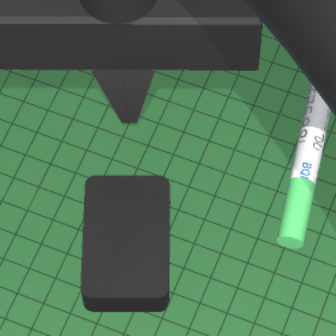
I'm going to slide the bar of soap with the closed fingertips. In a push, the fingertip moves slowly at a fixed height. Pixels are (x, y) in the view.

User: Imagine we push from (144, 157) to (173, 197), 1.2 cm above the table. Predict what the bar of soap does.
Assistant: It slides, and turns clockwise by about 15° (seen from above).
